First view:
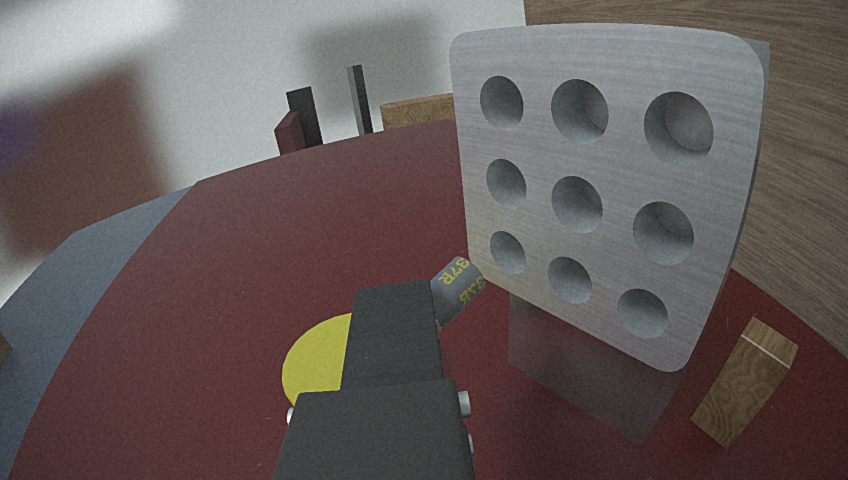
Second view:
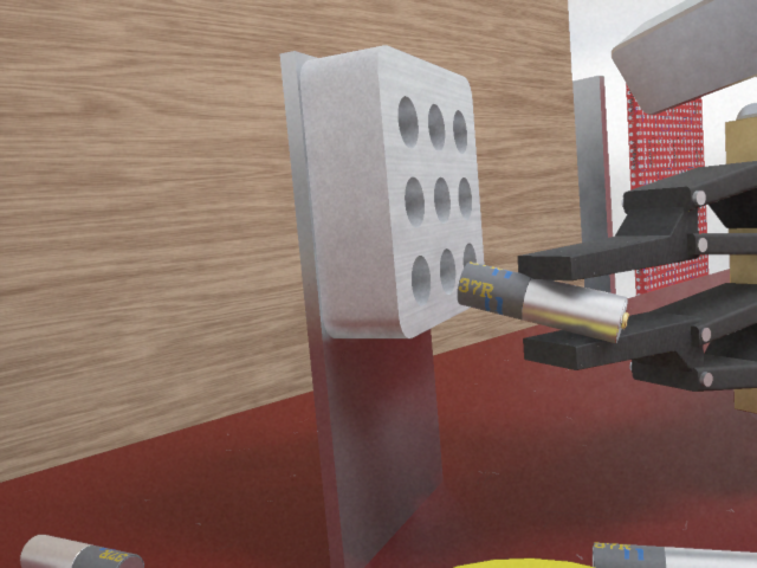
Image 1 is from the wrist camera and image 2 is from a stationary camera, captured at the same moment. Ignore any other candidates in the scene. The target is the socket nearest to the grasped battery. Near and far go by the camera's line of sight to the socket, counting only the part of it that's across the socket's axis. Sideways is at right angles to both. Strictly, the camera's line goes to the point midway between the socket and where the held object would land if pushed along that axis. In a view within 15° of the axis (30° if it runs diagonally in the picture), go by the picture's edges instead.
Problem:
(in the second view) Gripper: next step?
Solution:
Tilt the grasped battery's tail end 15° toward the top of the picture and 3° toward the viewer, pivoting on its tip. Shift the grasped battery 1.3 mm toward the top of the picture and 2.8 mm away from the viewer. Then push it straight in.

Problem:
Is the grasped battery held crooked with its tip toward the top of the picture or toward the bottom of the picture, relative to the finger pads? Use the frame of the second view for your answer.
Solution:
up
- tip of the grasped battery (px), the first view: [470, 272]
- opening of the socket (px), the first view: [507, 252]
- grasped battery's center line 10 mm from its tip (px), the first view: [450, 291]
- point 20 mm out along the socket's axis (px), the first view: [467, 278]
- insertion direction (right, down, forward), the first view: [0.77, -0.40, 0.49]
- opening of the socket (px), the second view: [421, 280]
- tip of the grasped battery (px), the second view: [464, 283]
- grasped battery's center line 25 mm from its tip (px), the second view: [539, 300]
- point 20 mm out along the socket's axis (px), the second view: [478, 278]
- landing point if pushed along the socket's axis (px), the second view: [418, 284]
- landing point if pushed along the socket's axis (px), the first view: [501, 252]

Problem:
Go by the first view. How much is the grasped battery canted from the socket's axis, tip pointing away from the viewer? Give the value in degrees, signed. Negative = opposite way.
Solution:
-10

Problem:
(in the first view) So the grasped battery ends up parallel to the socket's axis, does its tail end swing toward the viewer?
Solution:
yes

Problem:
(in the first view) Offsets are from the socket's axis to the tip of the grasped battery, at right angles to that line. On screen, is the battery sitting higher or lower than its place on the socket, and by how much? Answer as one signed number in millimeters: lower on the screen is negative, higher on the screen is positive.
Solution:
+1.3 mm

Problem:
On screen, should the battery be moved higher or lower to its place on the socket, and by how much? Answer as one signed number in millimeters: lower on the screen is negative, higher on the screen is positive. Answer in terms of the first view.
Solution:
-1.3 mm
